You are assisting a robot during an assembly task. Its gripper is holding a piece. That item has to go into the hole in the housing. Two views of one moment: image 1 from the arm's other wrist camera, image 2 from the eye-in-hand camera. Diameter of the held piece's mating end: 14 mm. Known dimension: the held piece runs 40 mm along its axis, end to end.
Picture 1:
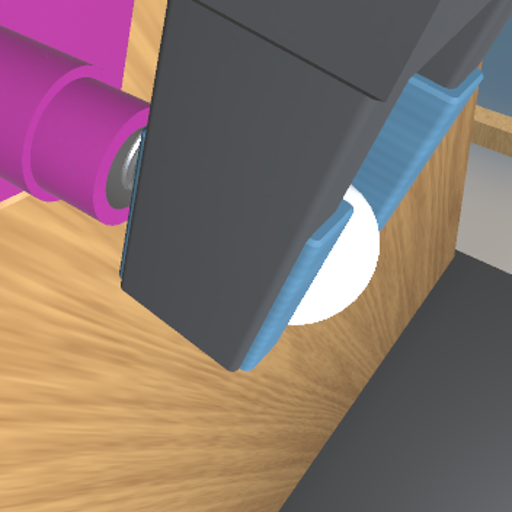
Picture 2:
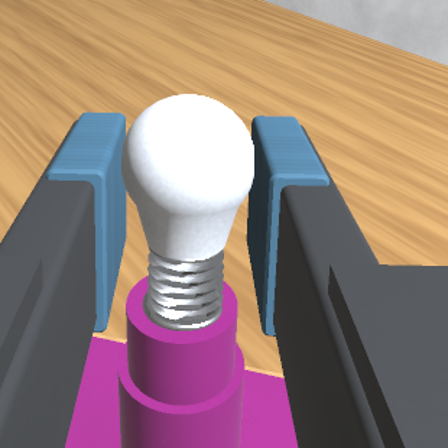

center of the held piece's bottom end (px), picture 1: x=146, y=150
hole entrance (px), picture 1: x=134, y=168
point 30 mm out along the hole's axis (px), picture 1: x=285, y=245
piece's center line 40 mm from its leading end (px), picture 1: x=358, y=290
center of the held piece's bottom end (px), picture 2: x=184, y=310
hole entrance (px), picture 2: x=181, y=302
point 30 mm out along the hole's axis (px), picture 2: x=183, y=166
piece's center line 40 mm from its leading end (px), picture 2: x=189, y=99
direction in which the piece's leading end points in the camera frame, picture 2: [-0.02, 0.97, 0.25]
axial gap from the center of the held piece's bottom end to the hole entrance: 3.1 mm
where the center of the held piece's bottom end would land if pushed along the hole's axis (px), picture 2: x=184, y=324
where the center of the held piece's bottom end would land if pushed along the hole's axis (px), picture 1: x=131, y=143

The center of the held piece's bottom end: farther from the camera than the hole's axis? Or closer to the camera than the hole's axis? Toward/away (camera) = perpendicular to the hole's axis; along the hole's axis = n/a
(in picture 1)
closer

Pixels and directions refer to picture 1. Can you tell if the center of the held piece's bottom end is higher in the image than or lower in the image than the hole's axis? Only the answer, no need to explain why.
higher

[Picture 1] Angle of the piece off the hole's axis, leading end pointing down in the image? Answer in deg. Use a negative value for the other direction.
-7

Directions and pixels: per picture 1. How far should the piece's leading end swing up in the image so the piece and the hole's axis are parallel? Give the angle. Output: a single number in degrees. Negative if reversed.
-7

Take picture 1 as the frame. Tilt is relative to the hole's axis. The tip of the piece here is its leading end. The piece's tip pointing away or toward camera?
toward

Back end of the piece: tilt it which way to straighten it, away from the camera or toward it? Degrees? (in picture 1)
Toward the camera, 6°

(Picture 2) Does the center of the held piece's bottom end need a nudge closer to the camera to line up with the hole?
no
